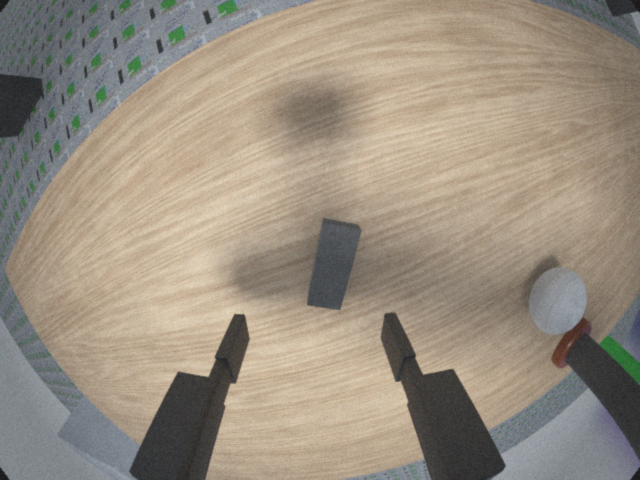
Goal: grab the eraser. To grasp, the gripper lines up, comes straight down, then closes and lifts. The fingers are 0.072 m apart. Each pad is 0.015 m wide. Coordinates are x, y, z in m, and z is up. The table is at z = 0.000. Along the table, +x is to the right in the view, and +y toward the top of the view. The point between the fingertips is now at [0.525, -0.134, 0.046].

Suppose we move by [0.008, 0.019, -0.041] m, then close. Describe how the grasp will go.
It's held firmly, and lifts cleanly.
